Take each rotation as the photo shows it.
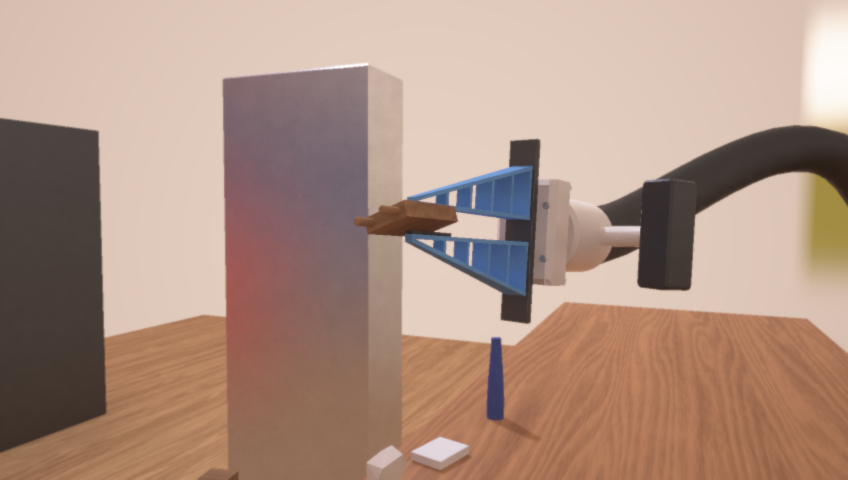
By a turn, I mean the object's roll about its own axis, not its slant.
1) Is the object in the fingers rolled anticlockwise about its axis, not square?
yes

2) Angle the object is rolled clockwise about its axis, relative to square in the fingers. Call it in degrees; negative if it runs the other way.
-20.4
